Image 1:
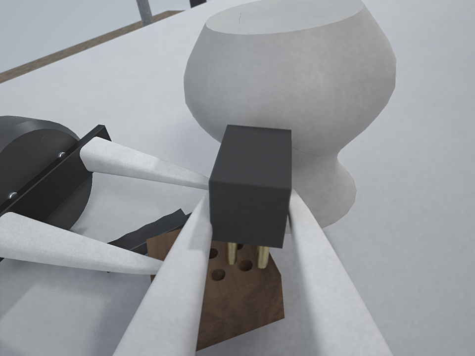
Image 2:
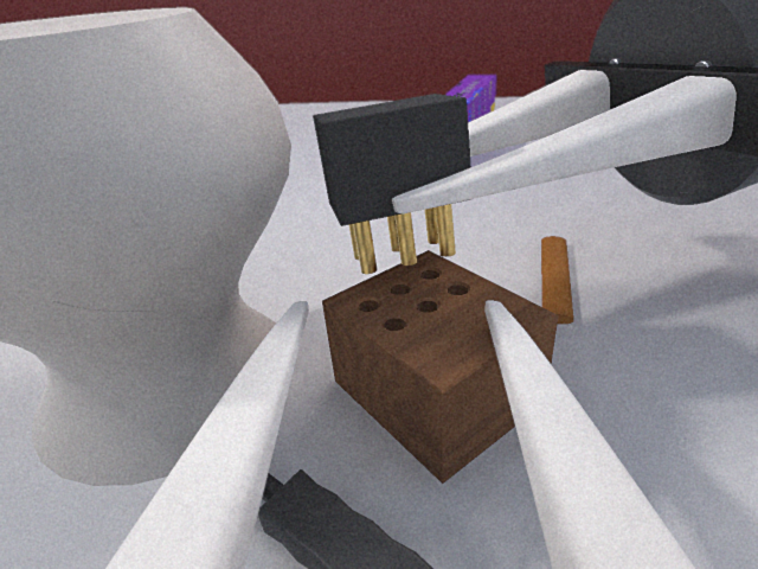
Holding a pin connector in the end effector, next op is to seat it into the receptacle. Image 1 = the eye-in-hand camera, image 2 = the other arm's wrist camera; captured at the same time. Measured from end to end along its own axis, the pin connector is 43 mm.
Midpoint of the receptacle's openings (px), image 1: (224, 248)
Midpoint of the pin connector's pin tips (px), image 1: (249, 238)
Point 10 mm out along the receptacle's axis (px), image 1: (220, 232)
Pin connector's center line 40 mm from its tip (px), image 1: (254, 160)
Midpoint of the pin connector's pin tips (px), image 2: (403, 255)
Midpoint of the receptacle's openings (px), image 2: (413, 296)
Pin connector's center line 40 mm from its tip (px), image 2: (386, 119)
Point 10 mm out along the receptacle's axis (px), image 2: (412, 266)
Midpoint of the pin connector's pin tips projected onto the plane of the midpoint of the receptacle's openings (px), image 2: (404, 275)
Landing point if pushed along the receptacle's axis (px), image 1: (250, 249)

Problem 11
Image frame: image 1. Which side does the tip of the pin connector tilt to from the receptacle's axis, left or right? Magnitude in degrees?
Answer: Left, 9 deg

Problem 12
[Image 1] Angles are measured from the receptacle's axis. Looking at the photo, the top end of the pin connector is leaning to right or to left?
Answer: right

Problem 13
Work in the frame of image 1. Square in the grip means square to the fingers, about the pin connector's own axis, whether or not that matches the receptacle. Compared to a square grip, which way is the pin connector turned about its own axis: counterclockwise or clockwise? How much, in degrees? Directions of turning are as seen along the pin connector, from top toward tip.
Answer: Clockwise, 6 deg

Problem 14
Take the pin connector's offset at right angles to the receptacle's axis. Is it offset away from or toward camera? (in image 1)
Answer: Toward

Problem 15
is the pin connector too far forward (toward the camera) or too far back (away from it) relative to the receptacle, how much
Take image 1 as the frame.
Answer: too far forward, 4.0 mm

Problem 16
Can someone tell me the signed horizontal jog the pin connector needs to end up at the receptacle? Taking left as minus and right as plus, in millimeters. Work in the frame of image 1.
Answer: -11.3 mm

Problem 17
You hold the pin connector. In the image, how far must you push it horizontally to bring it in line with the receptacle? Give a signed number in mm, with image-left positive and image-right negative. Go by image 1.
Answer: +11.3 mm

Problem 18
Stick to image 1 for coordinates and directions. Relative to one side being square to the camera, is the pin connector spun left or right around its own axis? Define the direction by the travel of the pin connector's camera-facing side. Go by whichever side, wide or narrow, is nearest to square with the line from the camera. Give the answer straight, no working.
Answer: Left

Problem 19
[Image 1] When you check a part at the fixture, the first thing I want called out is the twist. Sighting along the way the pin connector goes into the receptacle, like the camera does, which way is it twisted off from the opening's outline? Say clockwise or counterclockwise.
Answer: clockwise
